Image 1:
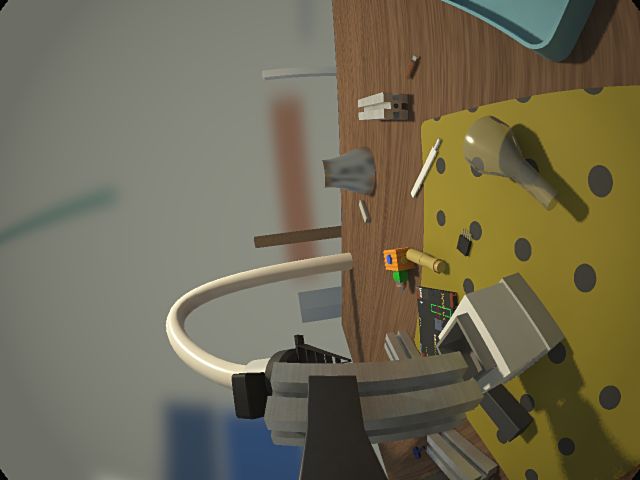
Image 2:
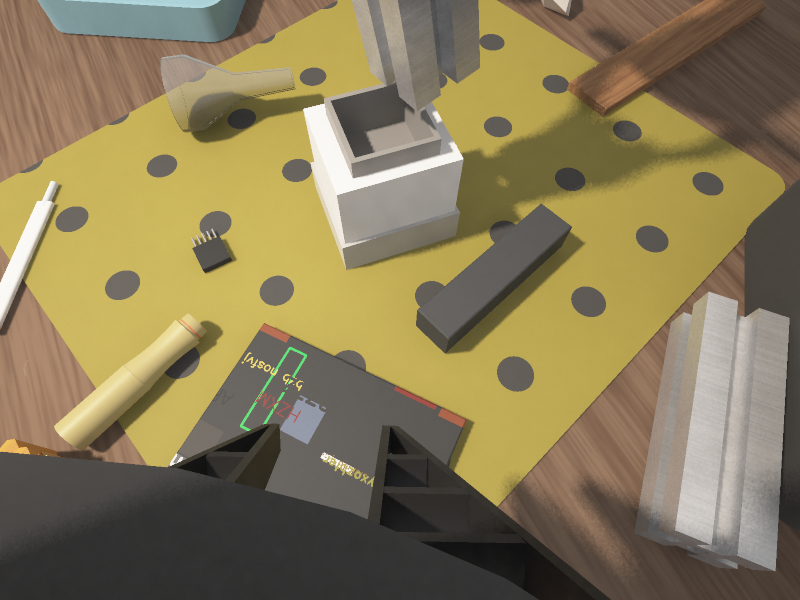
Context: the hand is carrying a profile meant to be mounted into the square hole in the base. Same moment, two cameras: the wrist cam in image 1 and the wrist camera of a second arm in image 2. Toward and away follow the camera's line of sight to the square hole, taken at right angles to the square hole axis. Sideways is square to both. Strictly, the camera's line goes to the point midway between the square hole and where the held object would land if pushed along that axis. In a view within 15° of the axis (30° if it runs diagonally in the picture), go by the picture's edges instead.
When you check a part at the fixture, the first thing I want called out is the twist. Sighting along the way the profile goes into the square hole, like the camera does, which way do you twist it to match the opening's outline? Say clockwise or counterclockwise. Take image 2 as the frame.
clockwise
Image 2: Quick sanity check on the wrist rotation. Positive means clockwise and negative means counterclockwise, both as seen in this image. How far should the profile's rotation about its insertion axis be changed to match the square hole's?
17°
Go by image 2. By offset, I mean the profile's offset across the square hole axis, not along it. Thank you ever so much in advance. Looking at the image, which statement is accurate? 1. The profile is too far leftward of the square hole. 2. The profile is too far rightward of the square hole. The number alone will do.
2
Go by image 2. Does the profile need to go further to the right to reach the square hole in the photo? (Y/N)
N
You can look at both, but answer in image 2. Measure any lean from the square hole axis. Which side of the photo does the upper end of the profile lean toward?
The left.
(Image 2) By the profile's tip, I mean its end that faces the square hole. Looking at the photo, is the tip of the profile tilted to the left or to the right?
To the right.
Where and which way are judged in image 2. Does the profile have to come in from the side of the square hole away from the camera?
Yes
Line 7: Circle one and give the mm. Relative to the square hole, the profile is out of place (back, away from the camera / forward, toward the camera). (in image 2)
Back, away from the camera, 13 mm
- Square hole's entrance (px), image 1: (457, 357)
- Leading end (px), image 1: (460, 390)
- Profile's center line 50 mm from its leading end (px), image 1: (365, 405)
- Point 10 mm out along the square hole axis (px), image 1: (443, 362)
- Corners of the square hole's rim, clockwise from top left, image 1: (456, 321), (482, 369), (456, 389), (437, 347)
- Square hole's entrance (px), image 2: (381, 118)
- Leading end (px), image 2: (424, 70)
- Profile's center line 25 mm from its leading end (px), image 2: (415, 7)
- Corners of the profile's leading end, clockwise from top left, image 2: (370, 72), (430, 32), (480, 67), (417, 111)
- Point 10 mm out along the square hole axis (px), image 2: (380, 97)
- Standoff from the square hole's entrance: 11 mm
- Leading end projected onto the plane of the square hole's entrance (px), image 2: (422, 94)
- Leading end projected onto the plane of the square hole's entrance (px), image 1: (476, 382)
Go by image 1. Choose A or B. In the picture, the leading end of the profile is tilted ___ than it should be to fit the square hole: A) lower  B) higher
A
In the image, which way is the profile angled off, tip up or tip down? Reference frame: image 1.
Tip down
